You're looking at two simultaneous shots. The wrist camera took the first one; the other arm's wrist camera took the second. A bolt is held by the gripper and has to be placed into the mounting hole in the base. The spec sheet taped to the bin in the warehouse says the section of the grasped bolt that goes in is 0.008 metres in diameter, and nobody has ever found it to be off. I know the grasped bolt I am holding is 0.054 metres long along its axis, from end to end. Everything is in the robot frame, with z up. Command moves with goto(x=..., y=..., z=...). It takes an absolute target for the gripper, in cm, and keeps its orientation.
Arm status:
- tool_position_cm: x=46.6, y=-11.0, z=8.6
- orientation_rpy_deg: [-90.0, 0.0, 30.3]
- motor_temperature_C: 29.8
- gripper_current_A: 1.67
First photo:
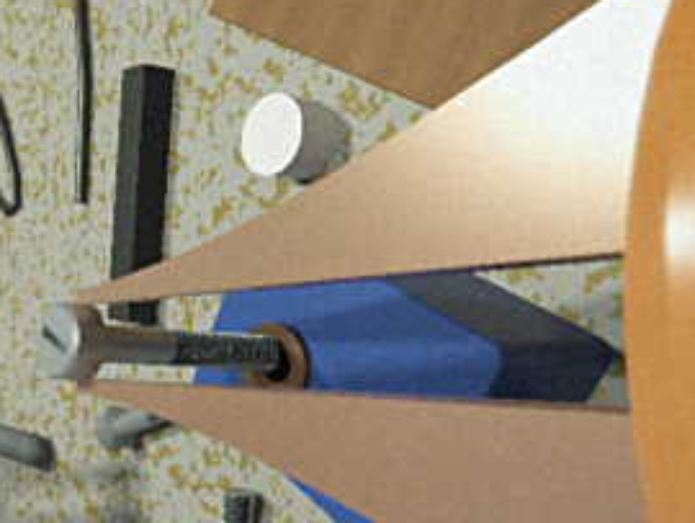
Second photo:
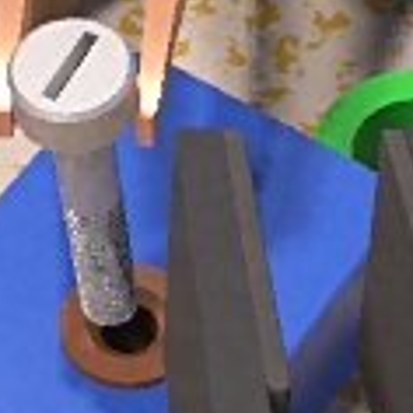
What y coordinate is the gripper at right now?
-11.0
